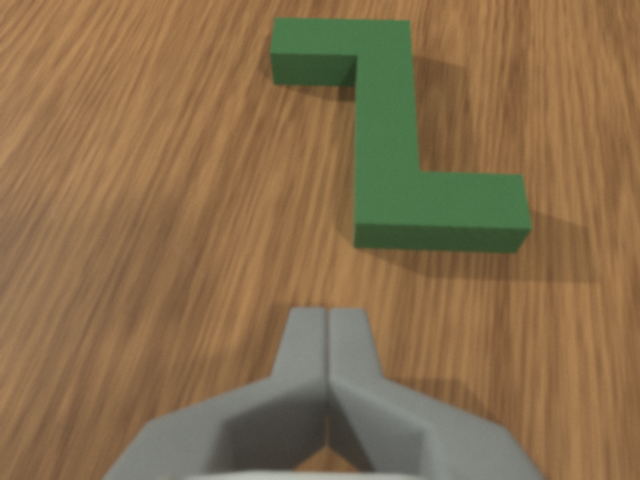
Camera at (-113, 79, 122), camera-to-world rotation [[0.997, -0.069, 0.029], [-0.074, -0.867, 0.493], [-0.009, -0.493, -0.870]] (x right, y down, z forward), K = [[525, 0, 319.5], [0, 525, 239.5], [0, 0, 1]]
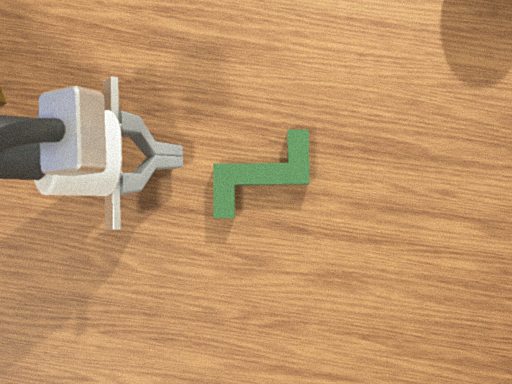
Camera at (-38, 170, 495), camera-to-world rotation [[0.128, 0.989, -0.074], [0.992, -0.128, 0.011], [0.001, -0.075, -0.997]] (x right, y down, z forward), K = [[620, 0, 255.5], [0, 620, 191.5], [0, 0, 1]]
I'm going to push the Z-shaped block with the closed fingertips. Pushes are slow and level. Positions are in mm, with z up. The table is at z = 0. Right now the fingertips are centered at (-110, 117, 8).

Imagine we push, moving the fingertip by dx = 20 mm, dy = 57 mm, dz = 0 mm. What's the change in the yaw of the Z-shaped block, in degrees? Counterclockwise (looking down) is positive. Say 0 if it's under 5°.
0
